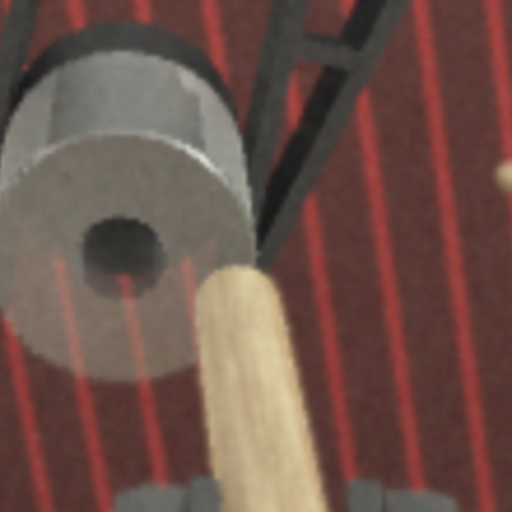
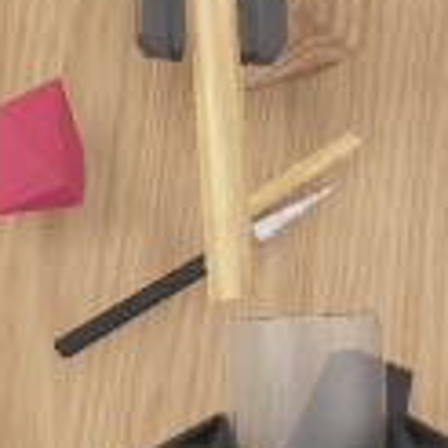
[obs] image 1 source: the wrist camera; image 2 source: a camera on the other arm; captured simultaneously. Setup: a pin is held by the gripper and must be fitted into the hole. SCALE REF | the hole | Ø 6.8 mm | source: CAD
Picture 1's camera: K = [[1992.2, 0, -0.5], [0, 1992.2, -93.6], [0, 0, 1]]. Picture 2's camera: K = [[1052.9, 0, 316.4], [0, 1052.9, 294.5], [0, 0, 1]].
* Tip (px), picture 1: (237, 306)
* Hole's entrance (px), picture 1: (120, 258)
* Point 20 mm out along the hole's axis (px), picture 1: (118, 379)
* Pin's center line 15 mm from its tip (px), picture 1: (251, 391)
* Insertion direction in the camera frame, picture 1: [0.07, -0.23, 0.97]
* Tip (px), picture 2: (232, 298)
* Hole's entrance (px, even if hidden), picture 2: (301, 316)
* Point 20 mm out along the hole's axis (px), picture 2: (293, 165)
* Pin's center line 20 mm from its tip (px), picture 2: (222, 147)
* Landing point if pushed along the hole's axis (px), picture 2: (233, 320)
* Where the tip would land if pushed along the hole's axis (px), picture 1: (235, 290)
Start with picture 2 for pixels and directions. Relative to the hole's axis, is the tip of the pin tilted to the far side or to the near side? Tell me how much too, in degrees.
2.5 deg to the far side
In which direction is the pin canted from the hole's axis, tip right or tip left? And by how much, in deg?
0.4 deg right
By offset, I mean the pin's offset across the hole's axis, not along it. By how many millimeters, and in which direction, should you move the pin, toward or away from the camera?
1.0 mm toward the camera
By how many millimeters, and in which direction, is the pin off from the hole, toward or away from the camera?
1.0 mm away from the camera
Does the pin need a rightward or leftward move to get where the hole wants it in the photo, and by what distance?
Rightward, 9.0 mm
